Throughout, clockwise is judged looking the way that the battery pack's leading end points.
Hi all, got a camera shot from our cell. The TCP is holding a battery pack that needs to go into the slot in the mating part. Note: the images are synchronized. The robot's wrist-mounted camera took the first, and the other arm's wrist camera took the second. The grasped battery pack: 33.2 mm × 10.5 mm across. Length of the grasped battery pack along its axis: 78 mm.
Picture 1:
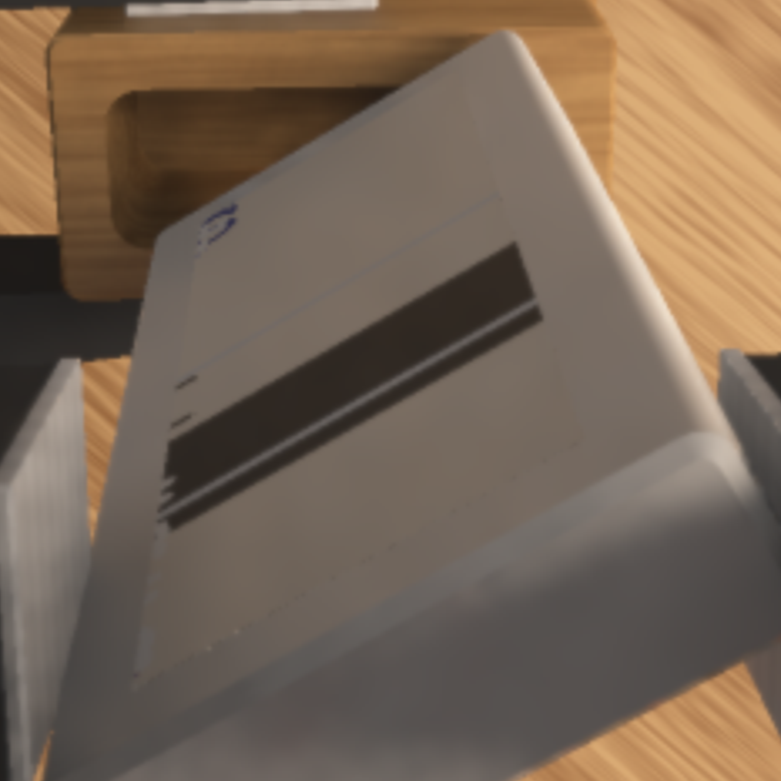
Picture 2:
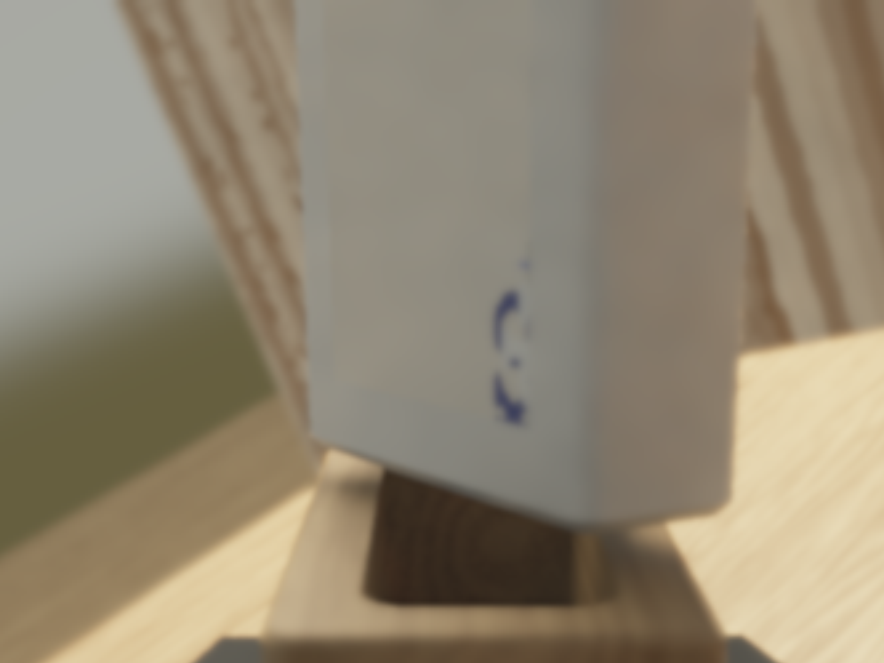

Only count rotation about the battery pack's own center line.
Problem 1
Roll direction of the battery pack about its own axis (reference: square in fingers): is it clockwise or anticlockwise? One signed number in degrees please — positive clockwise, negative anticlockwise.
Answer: -30
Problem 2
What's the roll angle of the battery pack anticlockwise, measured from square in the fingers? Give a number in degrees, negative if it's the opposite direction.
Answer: +30
